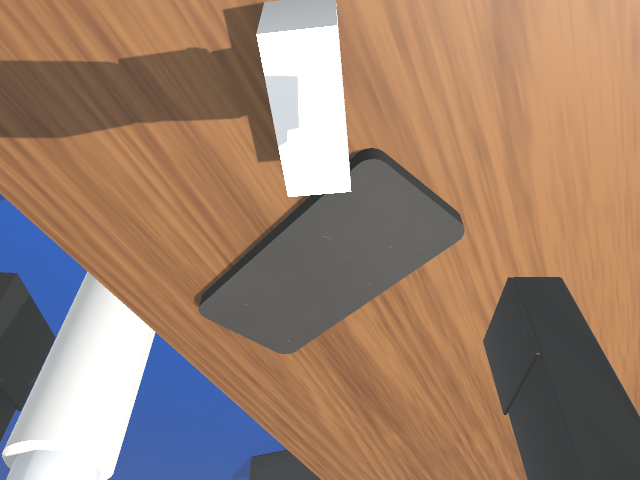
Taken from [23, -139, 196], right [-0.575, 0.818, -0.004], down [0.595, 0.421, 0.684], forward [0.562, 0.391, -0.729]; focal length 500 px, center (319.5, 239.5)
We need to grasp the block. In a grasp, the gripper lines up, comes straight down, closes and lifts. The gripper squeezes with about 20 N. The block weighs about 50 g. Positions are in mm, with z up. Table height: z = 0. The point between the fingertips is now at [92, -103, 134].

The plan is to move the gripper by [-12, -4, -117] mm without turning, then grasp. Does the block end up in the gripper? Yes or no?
Yes
